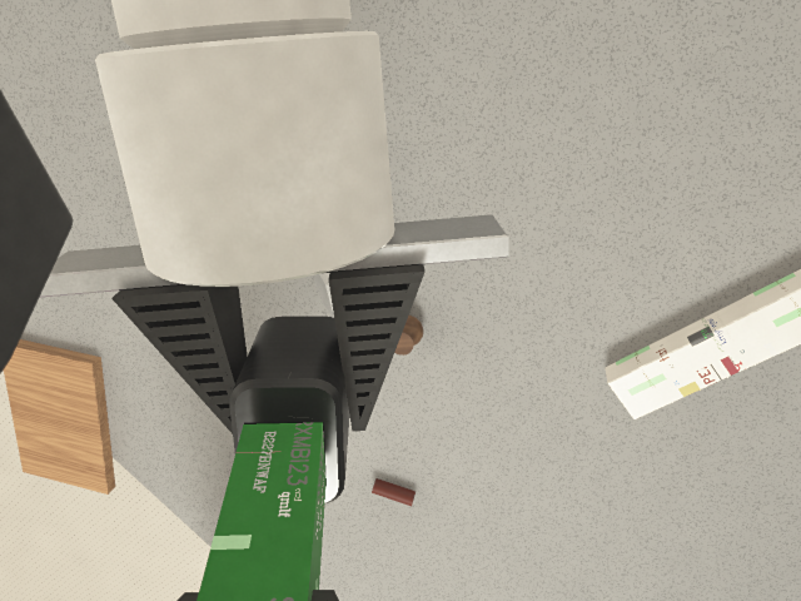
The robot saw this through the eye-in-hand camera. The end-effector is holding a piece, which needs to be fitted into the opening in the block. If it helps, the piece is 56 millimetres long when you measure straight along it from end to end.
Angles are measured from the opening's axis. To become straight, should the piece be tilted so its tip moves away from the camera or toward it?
It should be tilted so its tip moves away from the camera.
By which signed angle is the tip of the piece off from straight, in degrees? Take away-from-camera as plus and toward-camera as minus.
-5°
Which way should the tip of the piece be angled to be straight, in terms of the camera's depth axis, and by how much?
Away from the camera, 5°
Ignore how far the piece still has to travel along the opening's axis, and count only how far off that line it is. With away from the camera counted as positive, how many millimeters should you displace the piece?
5 mm
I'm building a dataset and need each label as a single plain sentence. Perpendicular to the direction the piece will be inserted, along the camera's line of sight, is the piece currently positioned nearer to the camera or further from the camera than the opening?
It is positioned nearer to the camera.
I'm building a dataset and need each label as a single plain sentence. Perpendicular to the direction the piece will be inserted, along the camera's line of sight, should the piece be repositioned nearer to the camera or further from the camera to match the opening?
It should be repositioned further from the camera.
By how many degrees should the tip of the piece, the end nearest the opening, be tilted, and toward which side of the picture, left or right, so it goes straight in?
3° to the right
